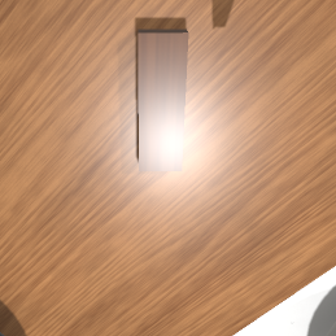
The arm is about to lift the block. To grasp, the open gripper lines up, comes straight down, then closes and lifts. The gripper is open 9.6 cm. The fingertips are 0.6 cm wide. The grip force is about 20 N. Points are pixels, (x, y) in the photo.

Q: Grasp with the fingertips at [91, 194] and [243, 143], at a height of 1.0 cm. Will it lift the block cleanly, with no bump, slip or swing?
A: No
